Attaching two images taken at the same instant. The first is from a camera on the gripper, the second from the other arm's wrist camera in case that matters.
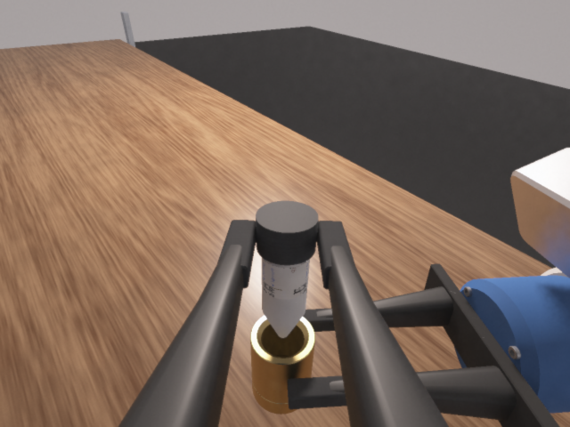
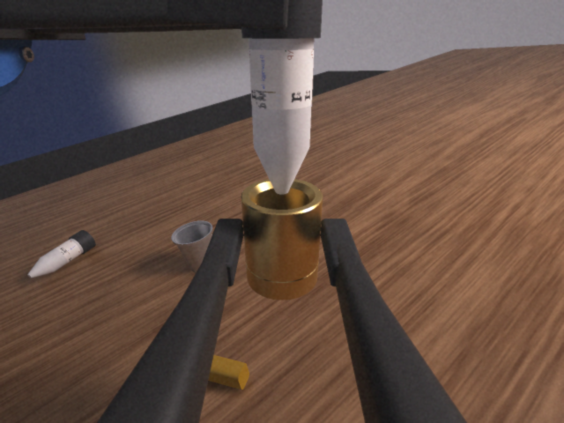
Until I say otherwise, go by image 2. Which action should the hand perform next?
It's lined up and straight, so guide it straight in.
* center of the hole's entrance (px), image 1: [282, 334]
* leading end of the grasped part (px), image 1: [282, 333]
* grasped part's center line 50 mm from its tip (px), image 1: [286, 238]
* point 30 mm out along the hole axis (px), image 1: [284, 283]
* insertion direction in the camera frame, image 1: [-0.03, 0.86, 0.50]
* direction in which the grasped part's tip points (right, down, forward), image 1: [-0.03, 0.86, 0.50]
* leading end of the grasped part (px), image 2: [281, 191]
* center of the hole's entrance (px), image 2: [281, 193]
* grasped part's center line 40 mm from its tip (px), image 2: [281, 64]
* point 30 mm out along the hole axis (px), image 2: [281, 104]
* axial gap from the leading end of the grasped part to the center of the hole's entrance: 1 mm
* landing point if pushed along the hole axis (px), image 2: [281, 193]
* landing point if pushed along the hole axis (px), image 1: [282, 335]
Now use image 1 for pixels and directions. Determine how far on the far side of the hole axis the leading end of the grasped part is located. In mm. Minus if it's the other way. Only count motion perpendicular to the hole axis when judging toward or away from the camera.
0
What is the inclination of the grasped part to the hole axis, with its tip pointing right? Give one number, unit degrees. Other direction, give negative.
0.0
